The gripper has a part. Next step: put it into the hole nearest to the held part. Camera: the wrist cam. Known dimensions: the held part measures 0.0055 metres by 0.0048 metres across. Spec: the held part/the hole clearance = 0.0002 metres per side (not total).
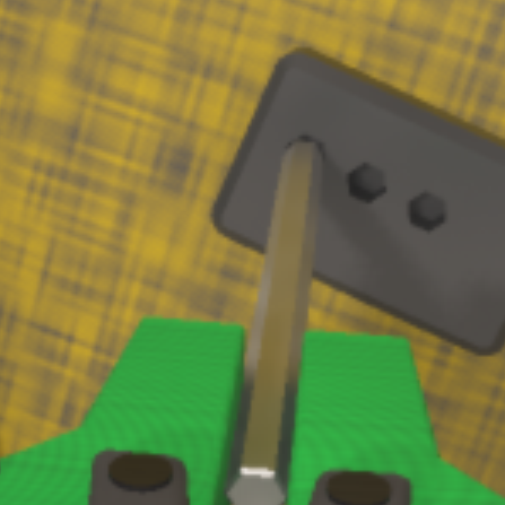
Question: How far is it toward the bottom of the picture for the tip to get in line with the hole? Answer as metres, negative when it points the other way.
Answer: -0.0001
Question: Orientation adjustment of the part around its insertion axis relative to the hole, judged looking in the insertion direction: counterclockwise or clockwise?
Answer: clockwise
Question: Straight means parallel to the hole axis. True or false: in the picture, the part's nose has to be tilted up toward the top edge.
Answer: False
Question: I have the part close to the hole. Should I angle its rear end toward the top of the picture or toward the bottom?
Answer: Top
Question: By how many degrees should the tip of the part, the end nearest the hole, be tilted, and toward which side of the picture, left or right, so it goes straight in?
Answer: 6° to the right
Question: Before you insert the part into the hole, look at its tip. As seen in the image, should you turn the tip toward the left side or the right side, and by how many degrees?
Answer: The right side, 6 degrees
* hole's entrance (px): (306, 154)
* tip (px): (303, 157)
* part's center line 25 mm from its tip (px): (293, 224)
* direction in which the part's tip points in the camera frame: [-0.01, -0.31, 0.95]
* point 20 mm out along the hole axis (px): (281, 186)
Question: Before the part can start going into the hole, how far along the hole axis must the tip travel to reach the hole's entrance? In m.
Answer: Unclear from nearly end-on: probably 0.0000 to 0.0170 m. A side view would help.
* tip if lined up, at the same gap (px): (304, 156)
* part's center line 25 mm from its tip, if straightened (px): (271, 198)
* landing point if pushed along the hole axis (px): (305, 155)
